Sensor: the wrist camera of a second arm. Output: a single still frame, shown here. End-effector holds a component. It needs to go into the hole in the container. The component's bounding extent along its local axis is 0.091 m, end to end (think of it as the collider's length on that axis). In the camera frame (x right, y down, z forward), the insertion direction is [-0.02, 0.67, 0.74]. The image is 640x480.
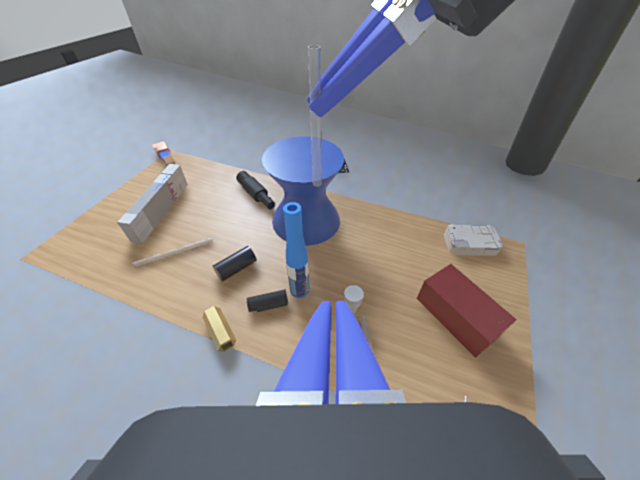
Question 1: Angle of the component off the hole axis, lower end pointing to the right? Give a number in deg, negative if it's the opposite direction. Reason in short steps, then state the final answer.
Lower end at [317, 183]
50 mm back along its center line: [315, 119]
If it were straight, that would be at [316, 121]
The difference has a component of 0.6 px to the left
At about 1.54 px/mm, that's 0.6 / 1.54 = 0.4 mm
Its back end leans asin(0.4 / 50) = 0° that way
Final answer: 0

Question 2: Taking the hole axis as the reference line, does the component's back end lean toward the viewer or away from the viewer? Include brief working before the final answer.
If it were straight, the component would be seen about 53° from end-on
It's seen about 56° from end-on
Its back end leans 56 - 53 = 3° away from the viewer, so its lower end points toward the viewer
Final answer: Away

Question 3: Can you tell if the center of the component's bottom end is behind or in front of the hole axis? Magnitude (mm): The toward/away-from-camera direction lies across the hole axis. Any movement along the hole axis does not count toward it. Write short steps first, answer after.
Lower end at [317, 183], hole at [292, 207]
Gap along the axis ≈ 25.3 mm
Pushed straight in, it lands at [317, 208]
Its miss has a component of 1.7 px toward the viewer
Scale that way ≈ 0.81 px/mm
Offset = 1.7 / 0.81 = 2.1 mm
Final answer: In front, 2.1 mm

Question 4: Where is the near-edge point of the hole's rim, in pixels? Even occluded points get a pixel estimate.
[292, 211]

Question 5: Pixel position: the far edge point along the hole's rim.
[292, 204]

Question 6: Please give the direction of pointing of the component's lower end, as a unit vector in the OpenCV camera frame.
[-0.01, 0.71, 0.70]

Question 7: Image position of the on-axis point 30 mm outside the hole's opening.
[289, 178]

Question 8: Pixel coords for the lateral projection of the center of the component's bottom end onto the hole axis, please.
[289, 183]
